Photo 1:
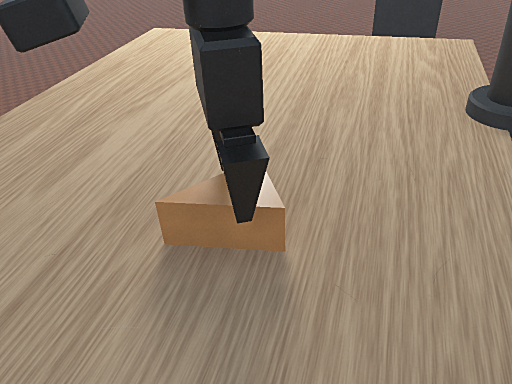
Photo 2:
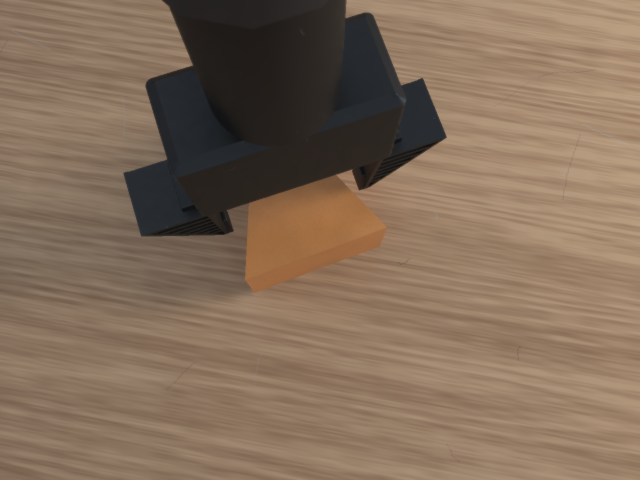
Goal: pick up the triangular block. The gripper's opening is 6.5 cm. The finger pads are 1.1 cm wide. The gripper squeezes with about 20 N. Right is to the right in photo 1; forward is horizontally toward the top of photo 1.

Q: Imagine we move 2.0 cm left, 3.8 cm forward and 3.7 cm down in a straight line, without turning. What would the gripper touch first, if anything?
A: The triangular block
